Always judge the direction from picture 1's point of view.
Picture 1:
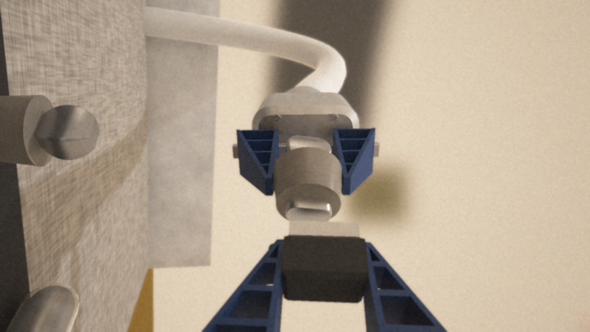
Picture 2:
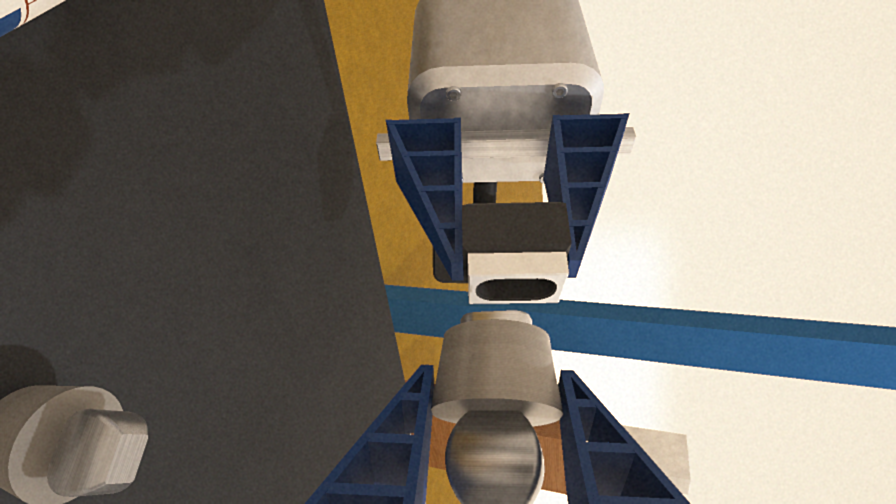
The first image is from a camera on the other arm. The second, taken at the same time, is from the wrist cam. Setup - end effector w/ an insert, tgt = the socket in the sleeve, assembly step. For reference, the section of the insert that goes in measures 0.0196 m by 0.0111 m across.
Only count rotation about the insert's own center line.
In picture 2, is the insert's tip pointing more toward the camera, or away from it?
away
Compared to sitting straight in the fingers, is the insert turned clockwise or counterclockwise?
clockwise
